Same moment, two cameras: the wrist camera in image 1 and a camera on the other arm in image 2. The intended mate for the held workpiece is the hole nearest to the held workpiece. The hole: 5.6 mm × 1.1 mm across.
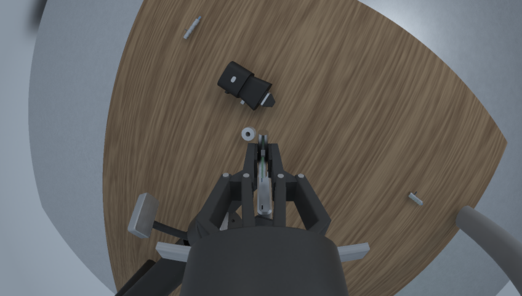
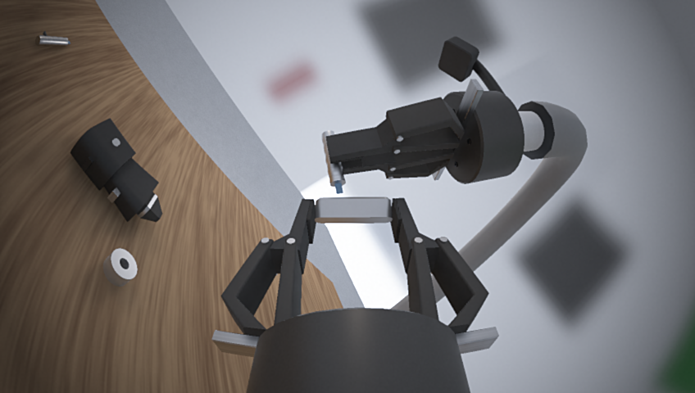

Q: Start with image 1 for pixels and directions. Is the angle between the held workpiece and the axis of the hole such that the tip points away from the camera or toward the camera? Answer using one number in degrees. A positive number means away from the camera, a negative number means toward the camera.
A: -11
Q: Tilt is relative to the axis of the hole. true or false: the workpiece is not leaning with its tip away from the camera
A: true
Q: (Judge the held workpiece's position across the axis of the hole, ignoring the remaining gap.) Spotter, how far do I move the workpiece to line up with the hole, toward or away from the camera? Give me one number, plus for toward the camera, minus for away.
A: -4 mm
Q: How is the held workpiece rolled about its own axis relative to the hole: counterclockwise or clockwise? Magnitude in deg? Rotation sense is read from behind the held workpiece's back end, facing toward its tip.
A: Can't tell exactly from this view: somewhere between 11° clockwise and 38° counterclockwise. A closer look or another angle would help.
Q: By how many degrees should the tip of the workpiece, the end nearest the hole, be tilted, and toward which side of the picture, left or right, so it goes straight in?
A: 4° to the right
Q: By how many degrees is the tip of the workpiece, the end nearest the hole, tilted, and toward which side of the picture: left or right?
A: 4° to the left
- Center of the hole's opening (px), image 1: (261, 179)
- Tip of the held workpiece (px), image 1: (262, 180)
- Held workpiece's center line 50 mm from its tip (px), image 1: (263, 139)
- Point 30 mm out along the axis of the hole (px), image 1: (260, 161)
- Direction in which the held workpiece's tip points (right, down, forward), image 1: [-0.01, 0.84, 0.54]
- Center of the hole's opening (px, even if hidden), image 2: (334, 198)
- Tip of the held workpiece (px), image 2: (339, 193)
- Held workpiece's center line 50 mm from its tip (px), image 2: (329, 141)
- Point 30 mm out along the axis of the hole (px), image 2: (335, 162)
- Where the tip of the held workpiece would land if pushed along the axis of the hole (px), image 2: (339, 198)
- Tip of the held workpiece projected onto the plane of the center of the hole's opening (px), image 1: (262, 182)
